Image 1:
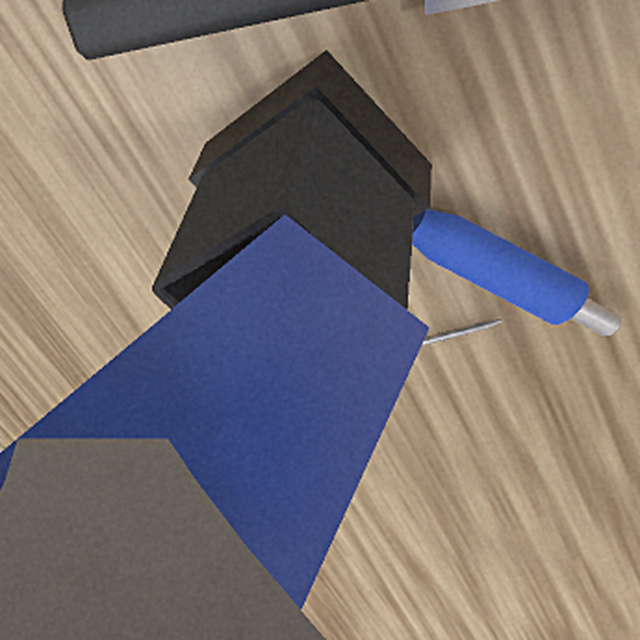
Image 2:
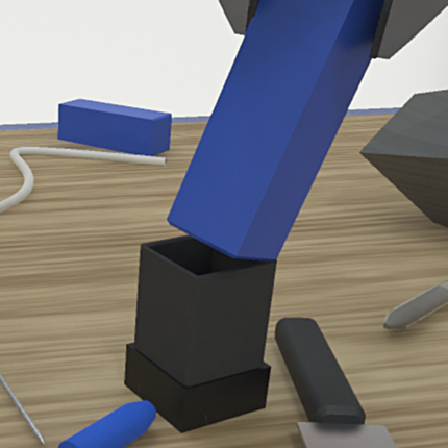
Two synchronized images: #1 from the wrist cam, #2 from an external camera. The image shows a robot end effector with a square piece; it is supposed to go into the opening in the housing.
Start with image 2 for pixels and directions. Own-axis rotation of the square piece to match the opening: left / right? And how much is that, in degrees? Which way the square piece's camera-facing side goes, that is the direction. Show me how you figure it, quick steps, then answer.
Across its tip, its midline runs from (190, 227) to (252, 259)
Matched to the opening, that would run from (197, 229) to (245, 258)
So it's rolled about 18° right
So: 18 degrees left
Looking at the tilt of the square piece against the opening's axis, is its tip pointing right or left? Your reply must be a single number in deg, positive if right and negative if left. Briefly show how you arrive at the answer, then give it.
Tip at (220, 243)
50 mm back along its center line: (292, 83)
If it were straight, that would be at (238, 75)
The difference has a component of 56.1 px right
At about 3.66 px/mm, that's 56.1 / 3.66 = 15.3 mm
Its tail end leans asin(15.3 / 50) = 18° that way, so its tip points left
So: -18
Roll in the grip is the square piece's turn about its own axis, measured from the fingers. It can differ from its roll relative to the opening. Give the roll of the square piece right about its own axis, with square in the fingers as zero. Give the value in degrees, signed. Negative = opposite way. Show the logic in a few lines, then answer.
Across its tip, its midline runs from (190, 227) to (252, 259)
Square in the fingers, that would run from (185, 227) to (256, 259)
So it's rolled about 21° left
So: -21
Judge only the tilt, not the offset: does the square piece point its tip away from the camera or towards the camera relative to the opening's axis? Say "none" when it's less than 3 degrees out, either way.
towards
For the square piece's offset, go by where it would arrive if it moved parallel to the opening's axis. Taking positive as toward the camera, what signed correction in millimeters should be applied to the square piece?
-6.2 mm
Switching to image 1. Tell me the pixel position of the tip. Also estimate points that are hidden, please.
(303, 321)
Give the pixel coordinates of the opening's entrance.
(270, 309)
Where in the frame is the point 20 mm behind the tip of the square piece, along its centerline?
(258, 377)
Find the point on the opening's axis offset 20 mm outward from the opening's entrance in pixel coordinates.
(247, 395)
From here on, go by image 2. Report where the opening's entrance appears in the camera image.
(207, 252)
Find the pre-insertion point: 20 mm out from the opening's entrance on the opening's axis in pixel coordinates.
(213, 191)
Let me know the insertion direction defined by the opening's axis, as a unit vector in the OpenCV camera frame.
[0.00, 0.90, 0.43]
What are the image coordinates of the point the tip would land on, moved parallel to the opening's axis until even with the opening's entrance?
(218, 260)
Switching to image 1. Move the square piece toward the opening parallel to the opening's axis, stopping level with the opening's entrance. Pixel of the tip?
(308, 298)
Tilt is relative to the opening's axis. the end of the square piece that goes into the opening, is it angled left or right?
right
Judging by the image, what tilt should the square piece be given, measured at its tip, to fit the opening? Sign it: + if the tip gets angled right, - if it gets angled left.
-13°
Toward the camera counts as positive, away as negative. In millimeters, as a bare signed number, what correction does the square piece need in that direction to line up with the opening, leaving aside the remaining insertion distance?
-4.7
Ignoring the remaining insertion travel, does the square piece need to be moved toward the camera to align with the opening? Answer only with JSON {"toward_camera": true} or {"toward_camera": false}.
{"toward_camera": false}
